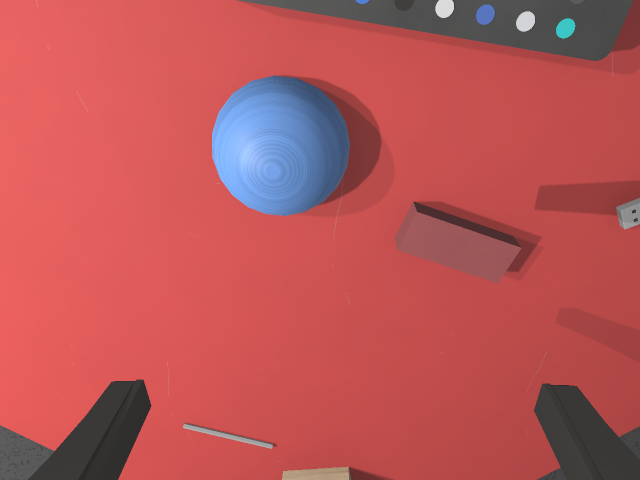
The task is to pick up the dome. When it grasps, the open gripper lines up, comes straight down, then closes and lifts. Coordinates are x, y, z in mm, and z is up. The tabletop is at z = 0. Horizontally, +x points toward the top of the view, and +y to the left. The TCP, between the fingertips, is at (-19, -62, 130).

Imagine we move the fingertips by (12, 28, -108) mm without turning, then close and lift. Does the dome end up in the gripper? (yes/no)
no

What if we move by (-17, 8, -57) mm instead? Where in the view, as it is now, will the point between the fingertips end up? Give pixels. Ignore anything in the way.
(316, 308)

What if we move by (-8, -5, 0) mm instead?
(355, 414)
